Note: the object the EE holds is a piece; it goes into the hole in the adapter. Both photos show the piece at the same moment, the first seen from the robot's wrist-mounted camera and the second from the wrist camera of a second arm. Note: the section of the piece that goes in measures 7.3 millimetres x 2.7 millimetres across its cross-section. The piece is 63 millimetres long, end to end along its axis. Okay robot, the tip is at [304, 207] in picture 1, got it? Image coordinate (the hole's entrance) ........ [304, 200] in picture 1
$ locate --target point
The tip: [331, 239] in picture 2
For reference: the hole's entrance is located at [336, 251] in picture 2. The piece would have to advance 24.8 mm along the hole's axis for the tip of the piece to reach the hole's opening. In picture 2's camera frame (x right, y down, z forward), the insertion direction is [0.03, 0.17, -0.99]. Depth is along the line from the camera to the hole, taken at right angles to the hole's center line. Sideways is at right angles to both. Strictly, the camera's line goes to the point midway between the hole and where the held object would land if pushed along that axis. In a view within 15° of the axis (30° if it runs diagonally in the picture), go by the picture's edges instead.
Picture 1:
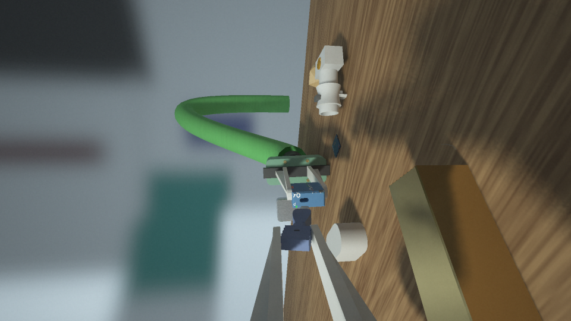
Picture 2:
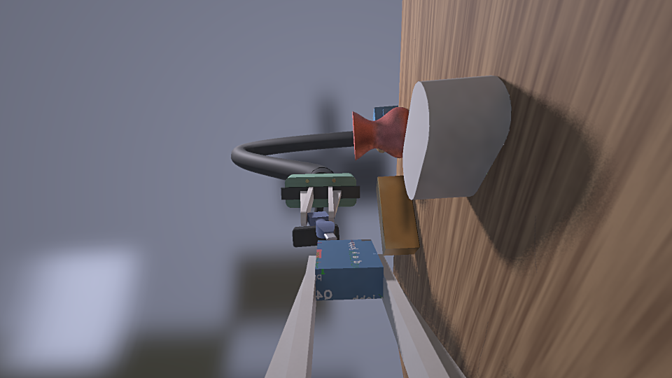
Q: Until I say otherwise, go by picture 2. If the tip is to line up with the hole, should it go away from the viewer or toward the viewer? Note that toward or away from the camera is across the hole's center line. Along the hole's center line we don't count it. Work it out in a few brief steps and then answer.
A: Tip at [331, 239], hole at [336, 251]
Gap along the axis ≈ 24.8 mm
Pushed straight in, it lands at [332, 254]
Its miss has a component of 2.2 px away from the viewer
Scale that way ≈ 1.61 px/mm
Offset = 2.2 / 1.61 = 1.4 mm
Answer: toward
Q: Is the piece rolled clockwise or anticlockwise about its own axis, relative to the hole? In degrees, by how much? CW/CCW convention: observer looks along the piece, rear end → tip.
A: 0°
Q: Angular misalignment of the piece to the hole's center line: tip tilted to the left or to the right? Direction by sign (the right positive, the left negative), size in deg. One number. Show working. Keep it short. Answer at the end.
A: Tip at [331, 239]
50 mm back along its center line: [318, 219]
If it were straight, that would be at [331, 218]
The difference has a component of 12.1 px to the left
At about 1.17 px/mm, that's 12.1 / 1.17 = 10.3 mm
Its rear end leans asin(10.3 / 50) = 12° that way, so its tip points to the right
Answer: +12
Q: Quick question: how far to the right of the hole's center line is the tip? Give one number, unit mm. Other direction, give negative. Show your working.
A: Tip at [331, 239], hole at [336, 251]
Gap along the axis ≈ 24.8 mm
Pushed straight in, it lands at [332, 254]
Its miss has a component of 4.4 px to the left
Scale that way ≈ 1.7 px/mm
Offset = 4.4 / 1.7 = 2.6 mm
Answer: -2.6
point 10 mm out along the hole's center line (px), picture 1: [305, 203]
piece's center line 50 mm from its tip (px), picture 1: [297, 234]
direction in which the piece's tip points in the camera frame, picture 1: [0.17, -0.13, 0.98]
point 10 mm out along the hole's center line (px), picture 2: [336, 245]
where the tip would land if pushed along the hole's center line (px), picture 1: [301, 198]
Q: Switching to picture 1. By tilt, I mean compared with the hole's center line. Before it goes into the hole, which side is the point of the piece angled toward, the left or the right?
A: It's angled toward the right.
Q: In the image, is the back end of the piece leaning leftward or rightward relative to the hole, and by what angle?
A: Leftward, 11°
